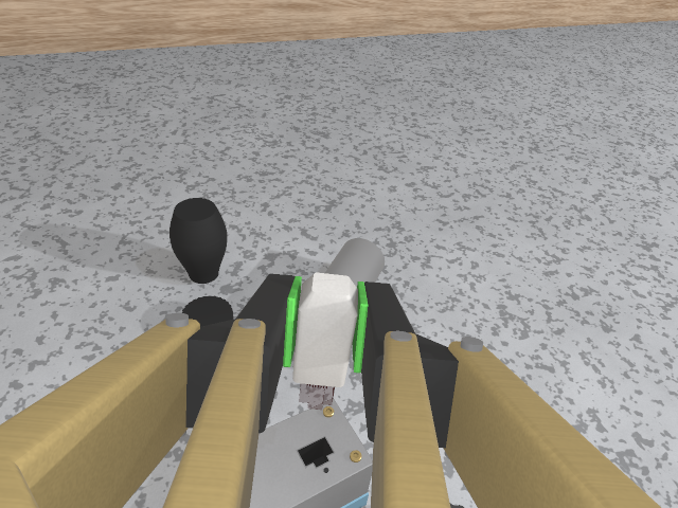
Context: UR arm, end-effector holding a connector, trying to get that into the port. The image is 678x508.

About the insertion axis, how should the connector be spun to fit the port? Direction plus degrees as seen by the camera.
CCW 32°
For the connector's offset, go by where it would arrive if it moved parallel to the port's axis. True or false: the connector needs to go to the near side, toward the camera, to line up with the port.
True
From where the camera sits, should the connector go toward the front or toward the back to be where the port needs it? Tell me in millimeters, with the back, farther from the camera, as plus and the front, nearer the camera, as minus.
-2.4 mm
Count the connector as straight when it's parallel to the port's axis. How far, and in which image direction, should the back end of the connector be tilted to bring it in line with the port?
2° to the left
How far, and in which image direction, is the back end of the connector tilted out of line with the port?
2° to the right
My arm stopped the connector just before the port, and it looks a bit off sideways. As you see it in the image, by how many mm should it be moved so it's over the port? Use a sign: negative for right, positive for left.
-1.5 mm
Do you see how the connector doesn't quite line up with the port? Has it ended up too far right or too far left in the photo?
It's ended up too far left.
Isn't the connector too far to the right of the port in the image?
No
